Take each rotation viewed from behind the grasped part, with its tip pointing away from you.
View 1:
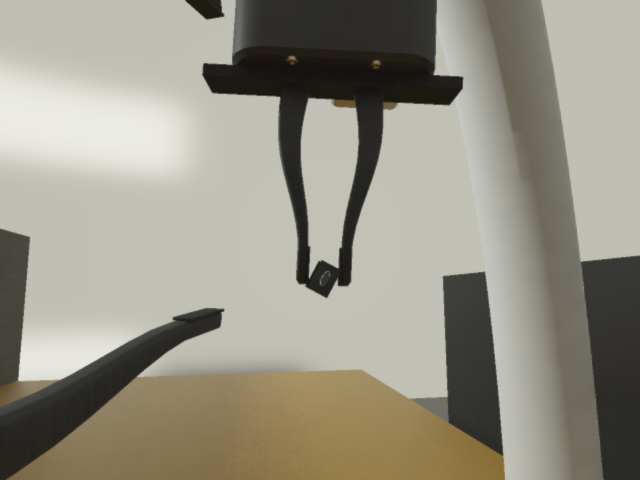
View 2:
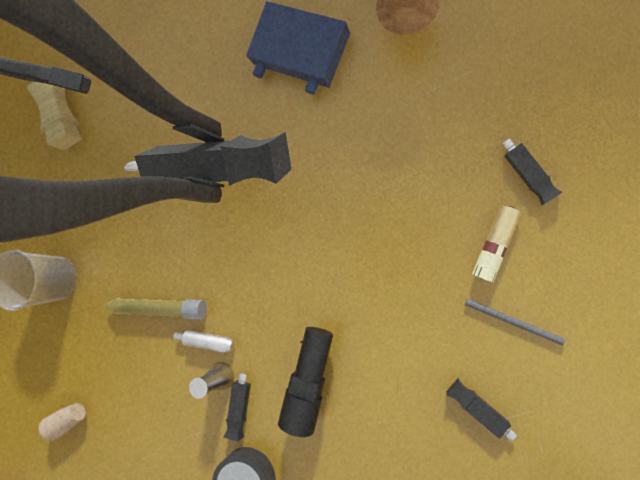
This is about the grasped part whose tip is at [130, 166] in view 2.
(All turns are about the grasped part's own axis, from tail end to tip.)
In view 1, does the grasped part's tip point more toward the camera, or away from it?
toward

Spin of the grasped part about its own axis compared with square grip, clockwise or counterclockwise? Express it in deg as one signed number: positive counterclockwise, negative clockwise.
25
